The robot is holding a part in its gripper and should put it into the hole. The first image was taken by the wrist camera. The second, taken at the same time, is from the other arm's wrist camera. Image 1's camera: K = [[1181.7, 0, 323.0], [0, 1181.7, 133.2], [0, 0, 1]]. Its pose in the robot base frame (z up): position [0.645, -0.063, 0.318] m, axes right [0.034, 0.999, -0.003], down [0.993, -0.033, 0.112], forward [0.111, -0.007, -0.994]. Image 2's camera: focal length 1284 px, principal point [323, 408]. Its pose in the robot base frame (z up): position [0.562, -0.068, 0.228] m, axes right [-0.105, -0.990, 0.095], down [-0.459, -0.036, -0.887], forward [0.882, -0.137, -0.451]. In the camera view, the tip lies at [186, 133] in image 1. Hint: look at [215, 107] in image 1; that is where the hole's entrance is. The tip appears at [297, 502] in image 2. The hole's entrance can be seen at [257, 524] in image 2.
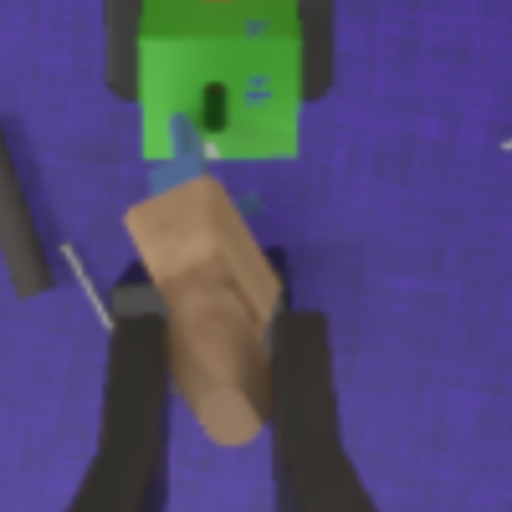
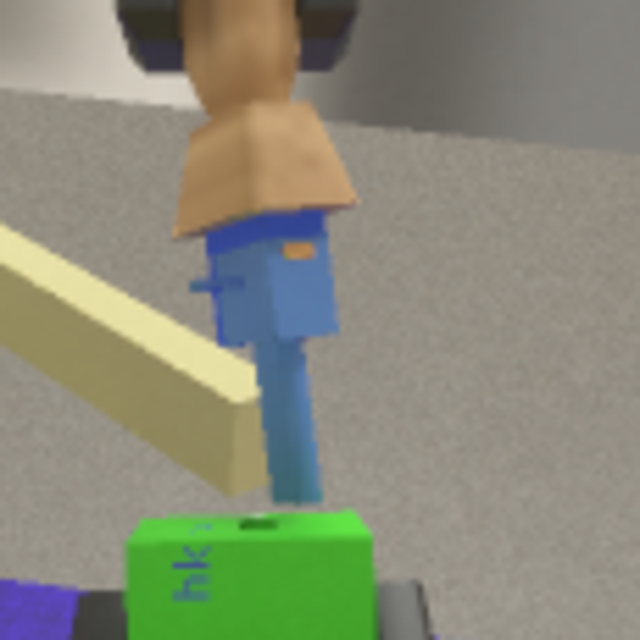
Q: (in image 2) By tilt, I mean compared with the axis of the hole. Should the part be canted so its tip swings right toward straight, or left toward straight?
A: Left
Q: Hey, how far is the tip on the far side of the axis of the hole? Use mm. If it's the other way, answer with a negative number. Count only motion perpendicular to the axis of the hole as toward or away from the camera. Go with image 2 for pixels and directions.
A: 3.0
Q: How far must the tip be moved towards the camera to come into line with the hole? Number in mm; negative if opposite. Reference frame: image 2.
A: 3.0
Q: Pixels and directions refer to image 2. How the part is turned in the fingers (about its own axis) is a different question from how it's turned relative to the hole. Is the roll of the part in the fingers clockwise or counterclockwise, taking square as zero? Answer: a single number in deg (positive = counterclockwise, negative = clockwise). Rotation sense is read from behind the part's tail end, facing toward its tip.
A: 24.8
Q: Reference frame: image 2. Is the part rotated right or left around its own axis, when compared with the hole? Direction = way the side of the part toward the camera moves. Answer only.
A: right
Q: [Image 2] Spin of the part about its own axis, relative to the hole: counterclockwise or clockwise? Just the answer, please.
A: counterclockwise
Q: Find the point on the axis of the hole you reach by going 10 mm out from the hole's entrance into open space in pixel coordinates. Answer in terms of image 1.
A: [215, 149]
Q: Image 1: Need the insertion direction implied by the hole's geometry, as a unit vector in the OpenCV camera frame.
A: [-0.08, -0.53, 0.85]
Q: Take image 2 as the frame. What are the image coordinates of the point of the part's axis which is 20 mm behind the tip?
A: [269, 283]
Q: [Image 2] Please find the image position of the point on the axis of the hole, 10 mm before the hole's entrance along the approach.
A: [254, 411]
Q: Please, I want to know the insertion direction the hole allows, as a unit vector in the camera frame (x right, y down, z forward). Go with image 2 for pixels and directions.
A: [0.02, 1.00, 0.03]
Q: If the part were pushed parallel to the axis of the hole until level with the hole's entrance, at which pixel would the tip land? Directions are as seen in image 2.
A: [297, 518]
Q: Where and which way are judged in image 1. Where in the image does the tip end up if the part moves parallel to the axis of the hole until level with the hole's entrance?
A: [186, 127]
